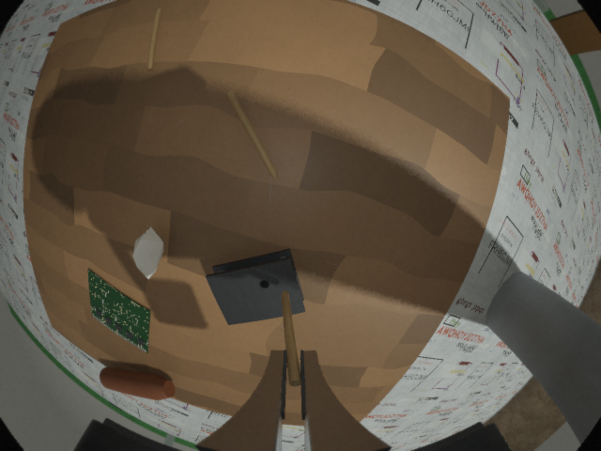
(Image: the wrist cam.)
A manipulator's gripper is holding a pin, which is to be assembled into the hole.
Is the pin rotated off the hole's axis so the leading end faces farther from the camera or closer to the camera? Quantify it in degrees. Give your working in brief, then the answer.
Leading end at (284, 292)
50 mm back along its center line: (293, 364)
If it were straight, that would be at (282, 361)
The difference has a component of 2.8 px farther from the camera
At about 1.62 px/mm, that's 2.8 / 1.62 = 1.7 mm
Its back end leans asin(1.7 / 50) = 2° that way, so its leading end points closer to the camera
=> closer, 2°

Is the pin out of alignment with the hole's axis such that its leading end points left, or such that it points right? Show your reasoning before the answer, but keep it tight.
Leading end at (284, 292)
50 mm back along its center line: (293, 364)
If it were straight, that would be at (282, 361)
The difference has a component of 10.9 px right
At about 2.69 px/mm, that's 10.9 / 2.69 = 4.1 mm
Its back end leans asin(4.1 / 50) = 5° that way, so its leading end points left
=> left

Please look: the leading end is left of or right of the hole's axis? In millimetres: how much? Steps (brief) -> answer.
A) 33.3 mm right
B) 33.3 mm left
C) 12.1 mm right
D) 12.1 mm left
Leading end at (284, 292), hole at (264, 284)
Gap along the axis ≈ 7.0 mm
Pushed straight in, it lands at (285, 285)
Its miss has a component of 20.8 px right
Scale that way ≈ 1.72 px/mm
Offset = 20.8 / 1.72 = 12.1 mm
=> C
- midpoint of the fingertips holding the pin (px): (293, 354)
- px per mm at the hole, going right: 1.7
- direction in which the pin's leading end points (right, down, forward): [-0.12, -0.30, 0.95]
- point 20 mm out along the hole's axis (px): (260, 304)
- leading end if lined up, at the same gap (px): (262, 290)
